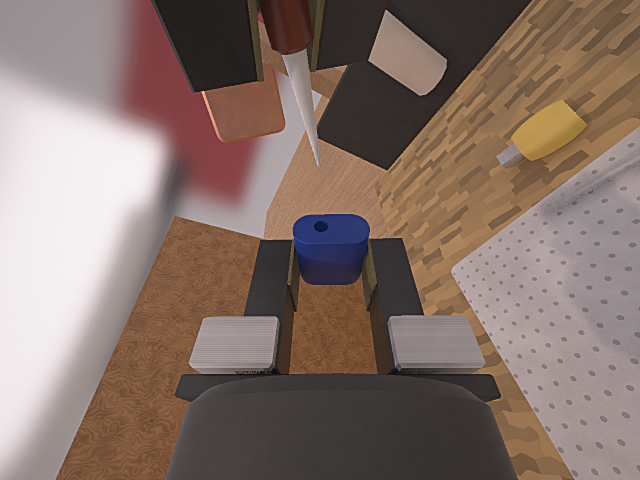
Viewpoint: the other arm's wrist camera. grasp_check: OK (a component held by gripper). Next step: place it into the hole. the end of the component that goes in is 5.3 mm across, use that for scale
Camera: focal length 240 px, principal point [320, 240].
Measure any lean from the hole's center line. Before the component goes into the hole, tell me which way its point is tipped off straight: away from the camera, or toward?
Away

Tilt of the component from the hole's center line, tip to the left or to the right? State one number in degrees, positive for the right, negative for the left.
8

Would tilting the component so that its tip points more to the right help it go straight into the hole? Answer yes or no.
no

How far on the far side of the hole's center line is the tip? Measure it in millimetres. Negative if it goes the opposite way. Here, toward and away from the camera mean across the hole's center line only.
2

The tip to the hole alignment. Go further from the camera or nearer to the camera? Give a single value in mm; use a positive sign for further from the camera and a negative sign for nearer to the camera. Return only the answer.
-2
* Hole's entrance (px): [321, 226]
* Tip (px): [319, 165]
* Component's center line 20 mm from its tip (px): [304, 99]
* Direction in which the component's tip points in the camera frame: [0.17, 0.54, 0.83]
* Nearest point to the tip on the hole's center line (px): [319, 170]
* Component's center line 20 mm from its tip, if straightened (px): [316, 95]
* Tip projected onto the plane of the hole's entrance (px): [321, 221]
